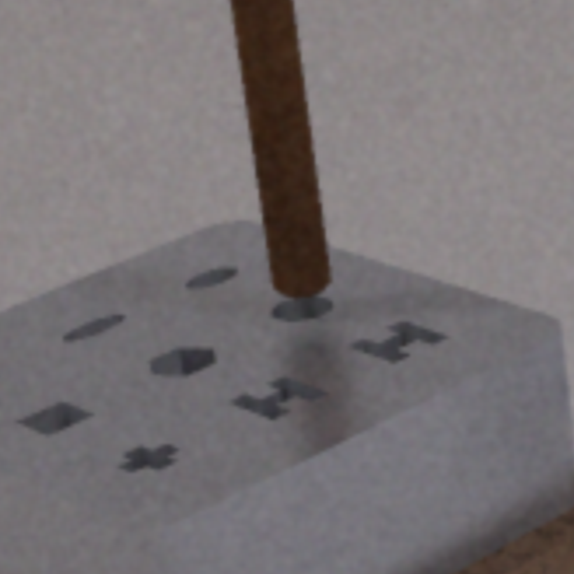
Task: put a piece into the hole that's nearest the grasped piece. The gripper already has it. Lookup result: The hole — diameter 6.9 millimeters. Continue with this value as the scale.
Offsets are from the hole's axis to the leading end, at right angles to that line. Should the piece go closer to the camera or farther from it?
Farther
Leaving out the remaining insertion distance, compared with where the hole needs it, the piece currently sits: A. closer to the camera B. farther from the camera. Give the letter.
A
